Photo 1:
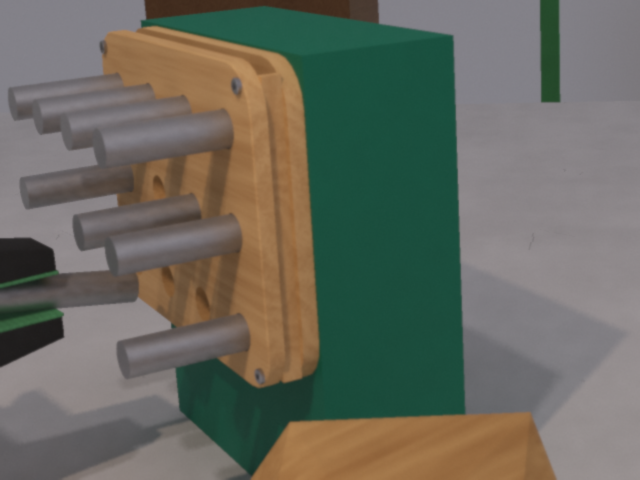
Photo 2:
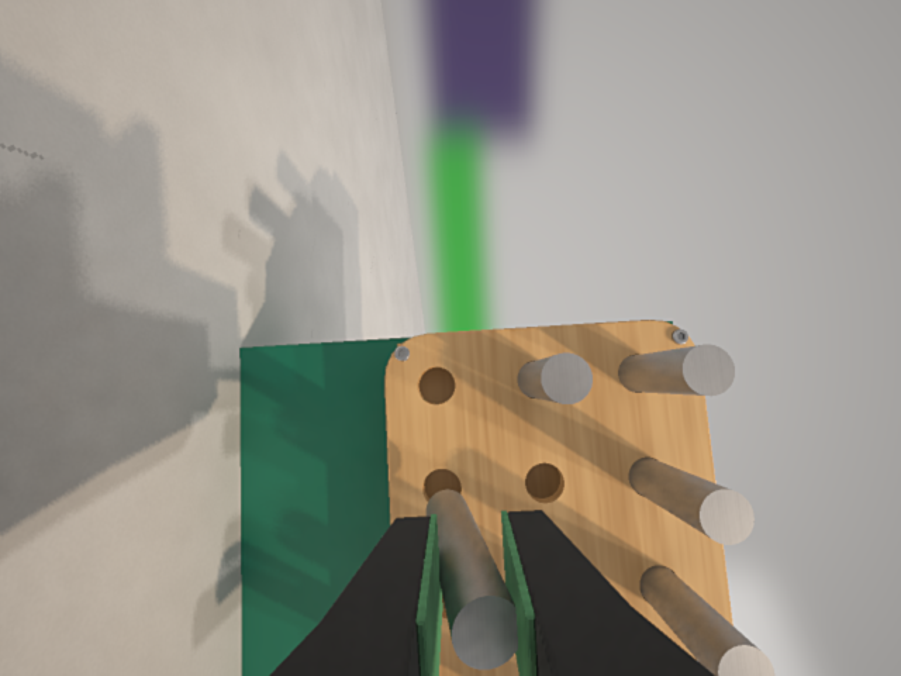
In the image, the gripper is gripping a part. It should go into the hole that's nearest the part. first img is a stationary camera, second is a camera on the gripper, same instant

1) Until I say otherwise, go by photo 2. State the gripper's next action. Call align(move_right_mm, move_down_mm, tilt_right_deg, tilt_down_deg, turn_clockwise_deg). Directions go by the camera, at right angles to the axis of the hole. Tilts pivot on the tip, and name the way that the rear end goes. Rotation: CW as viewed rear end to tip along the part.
align(-1.7, -2.2, -9, -5, 0)
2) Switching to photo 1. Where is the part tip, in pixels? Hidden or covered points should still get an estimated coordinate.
(131, 285)
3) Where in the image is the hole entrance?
(167, 280)
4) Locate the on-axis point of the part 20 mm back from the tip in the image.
(69, 290)
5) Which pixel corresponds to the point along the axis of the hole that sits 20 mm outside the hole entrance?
(106, 293)
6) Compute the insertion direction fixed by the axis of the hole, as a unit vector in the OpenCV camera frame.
[0.88, -0.18, 0.43]
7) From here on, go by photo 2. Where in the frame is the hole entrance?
(442, 488)
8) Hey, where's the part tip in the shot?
(446, 510)
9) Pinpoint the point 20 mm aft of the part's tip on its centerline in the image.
(460, 550)
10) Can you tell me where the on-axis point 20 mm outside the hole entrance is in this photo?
(438, 510)
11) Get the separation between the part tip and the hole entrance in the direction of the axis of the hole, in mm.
12.4
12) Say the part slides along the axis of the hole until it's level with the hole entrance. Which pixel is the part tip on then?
(448, 497)
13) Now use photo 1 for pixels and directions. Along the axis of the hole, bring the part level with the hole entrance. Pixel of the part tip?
(170, 277)
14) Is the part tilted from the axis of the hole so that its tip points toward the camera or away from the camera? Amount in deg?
8.2 degrees away
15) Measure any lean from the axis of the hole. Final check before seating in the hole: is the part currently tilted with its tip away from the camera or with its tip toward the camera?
It is tilted with its tip 8.2° away from the camera.
